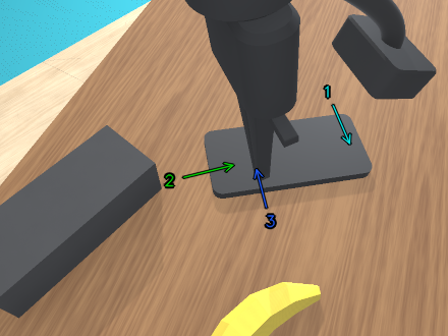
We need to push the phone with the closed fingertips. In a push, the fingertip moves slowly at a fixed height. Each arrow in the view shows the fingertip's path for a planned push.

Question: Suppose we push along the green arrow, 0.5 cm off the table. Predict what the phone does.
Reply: It slides along with almost no turn.
